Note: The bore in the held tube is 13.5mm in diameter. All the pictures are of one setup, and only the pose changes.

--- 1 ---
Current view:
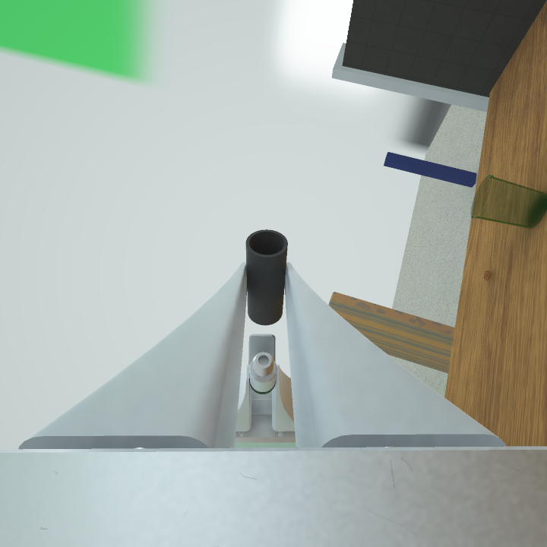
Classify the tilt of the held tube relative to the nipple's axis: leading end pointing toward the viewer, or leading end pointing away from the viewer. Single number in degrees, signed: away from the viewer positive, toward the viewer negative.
-13.2
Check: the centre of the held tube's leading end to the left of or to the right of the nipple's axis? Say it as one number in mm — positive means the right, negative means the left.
0.0
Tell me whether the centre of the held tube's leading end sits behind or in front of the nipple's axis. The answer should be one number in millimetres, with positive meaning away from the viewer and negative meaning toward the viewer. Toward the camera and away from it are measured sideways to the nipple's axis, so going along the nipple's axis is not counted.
0.0
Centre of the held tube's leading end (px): (265, 311)
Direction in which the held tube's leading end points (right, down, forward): [-0.03, 0.70, 0.71]

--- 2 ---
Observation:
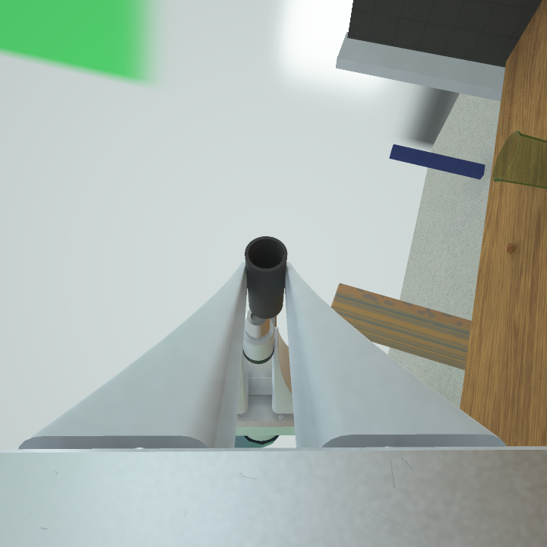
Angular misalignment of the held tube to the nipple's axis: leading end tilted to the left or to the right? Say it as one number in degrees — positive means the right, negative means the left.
0.0
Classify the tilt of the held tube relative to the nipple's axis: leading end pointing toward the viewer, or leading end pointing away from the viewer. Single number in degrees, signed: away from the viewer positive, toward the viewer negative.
0.0
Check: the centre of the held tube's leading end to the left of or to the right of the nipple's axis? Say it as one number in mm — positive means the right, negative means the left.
+4.3
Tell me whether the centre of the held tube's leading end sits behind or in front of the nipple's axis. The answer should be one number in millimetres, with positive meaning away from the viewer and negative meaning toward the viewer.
+1.0
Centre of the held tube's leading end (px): (265, 303)
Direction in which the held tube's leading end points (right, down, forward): [-0.02, 0.52, 0.85]

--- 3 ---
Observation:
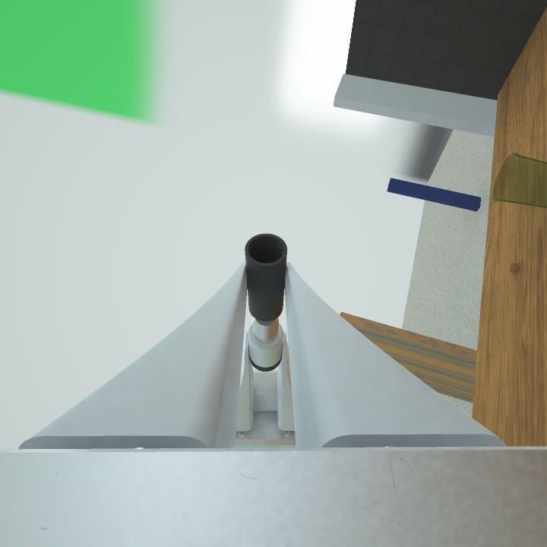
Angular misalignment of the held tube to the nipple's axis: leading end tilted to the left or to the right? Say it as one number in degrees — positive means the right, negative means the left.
0.0
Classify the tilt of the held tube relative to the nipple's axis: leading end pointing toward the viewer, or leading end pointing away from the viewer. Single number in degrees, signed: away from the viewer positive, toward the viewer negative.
0.0
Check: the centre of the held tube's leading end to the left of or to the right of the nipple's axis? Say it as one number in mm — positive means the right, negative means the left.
0.0
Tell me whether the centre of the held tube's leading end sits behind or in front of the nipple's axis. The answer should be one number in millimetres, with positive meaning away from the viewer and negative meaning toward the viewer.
0.0
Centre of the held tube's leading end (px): (265, 306)
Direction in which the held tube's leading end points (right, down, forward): [-0.02, 0.59, 0.81]

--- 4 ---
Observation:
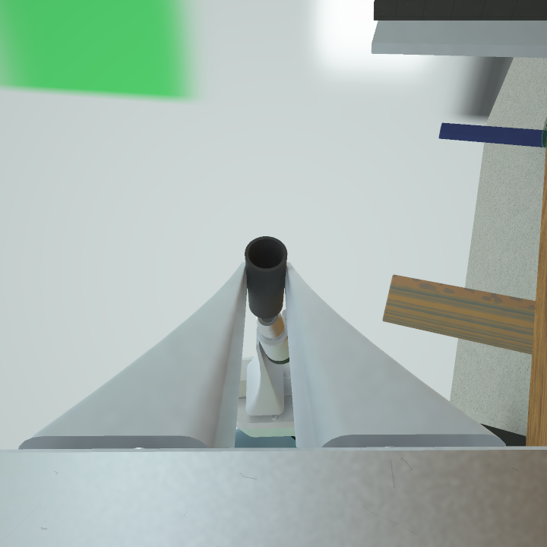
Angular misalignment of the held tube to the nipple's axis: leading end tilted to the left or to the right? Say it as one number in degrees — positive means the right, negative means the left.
-9.3
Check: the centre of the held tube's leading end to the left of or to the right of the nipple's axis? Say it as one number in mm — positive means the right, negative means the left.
+1.3
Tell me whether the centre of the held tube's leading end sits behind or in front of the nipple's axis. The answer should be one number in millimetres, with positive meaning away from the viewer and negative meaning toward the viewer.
+1.7
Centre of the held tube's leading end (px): (265, 303)
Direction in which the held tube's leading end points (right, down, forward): [-0.02, 0.52, 0.85]

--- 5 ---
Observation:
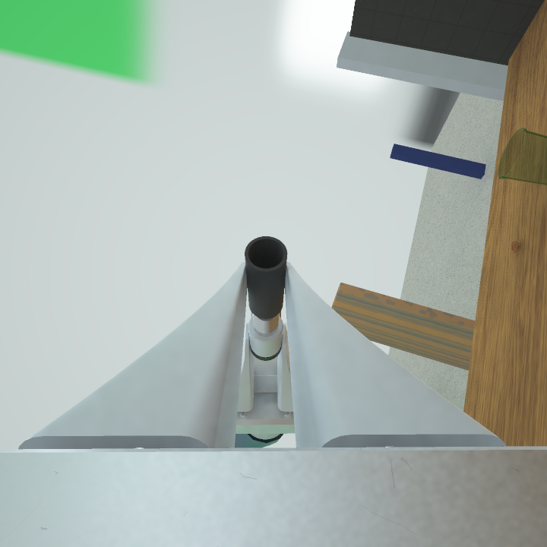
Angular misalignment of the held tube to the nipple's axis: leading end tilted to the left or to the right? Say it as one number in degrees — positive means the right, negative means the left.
0.0
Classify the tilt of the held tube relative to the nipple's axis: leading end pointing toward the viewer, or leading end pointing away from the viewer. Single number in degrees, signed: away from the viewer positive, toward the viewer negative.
-0.1
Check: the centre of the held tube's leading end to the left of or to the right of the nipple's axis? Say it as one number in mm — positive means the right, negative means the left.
0.0
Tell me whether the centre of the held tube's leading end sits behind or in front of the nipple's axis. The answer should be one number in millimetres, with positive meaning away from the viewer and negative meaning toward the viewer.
+0.1
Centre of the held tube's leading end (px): (265, 303)
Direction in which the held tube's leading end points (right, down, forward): [-0.02, 0.52, 0.85]

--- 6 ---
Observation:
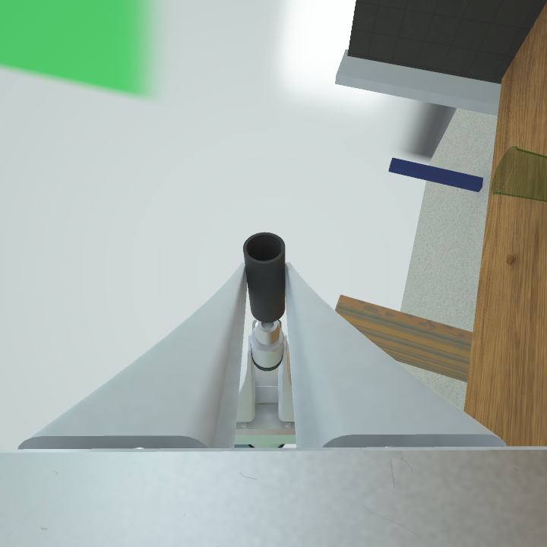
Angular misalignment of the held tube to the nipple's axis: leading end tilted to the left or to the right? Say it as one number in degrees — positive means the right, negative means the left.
+2.4
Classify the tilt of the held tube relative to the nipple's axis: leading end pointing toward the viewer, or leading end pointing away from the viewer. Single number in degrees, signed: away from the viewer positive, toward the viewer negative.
-5.5
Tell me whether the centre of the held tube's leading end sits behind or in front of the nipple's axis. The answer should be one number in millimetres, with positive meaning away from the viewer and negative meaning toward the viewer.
-2.1
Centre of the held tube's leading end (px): (267, 308)
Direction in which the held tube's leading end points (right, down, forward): [0.02, 0.62, 0.78]

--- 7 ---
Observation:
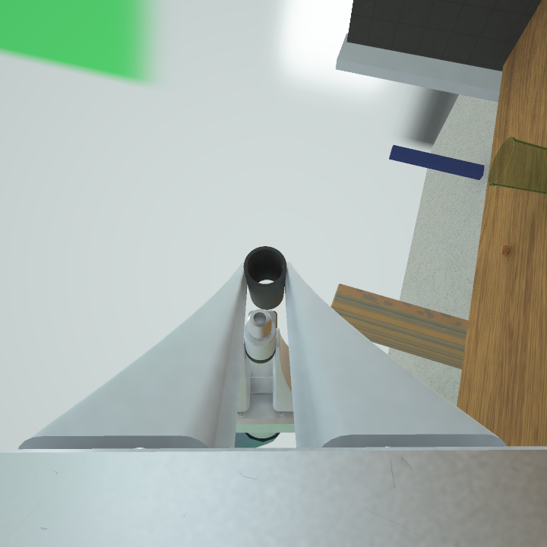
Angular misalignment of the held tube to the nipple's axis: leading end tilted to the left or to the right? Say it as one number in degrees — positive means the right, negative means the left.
+1.4
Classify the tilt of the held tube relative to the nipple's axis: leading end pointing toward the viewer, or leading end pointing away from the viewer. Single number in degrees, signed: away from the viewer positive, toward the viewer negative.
+14.2
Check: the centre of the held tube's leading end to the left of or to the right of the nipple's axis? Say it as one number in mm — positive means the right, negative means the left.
+3.8
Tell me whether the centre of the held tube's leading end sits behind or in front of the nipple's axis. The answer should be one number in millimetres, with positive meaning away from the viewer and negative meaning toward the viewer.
+2.7
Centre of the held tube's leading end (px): (267, 293)
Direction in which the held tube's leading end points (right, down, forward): [0.00, 0.29, 0.96]

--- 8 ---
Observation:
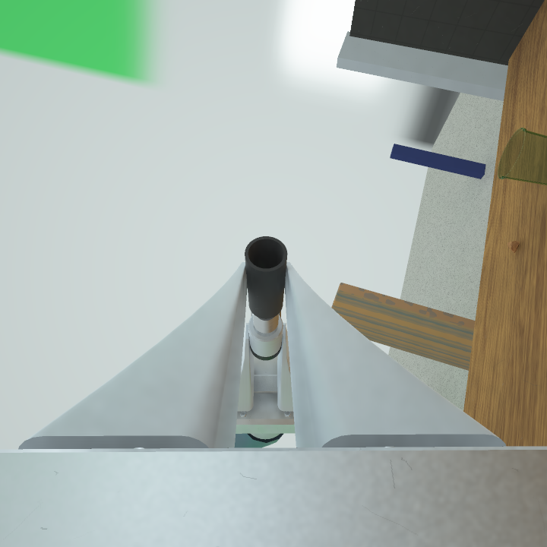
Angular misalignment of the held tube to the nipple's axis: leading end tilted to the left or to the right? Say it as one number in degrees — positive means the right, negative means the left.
0.0
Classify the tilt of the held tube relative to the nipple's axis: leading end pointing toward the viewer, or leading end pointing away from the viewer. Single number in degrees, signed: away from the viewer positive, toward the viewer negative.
0.0
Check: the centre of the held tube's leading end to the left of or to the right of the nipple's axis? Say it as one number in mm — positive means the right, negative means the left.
0.0
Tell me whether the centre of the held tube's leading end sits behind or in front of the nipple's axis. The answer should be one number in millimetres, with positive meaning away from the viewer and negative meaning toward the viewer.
0.0
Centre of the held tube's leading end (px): (265, 303)
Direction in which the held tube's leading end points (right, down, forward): [-0.02, 0.52, 0.85]
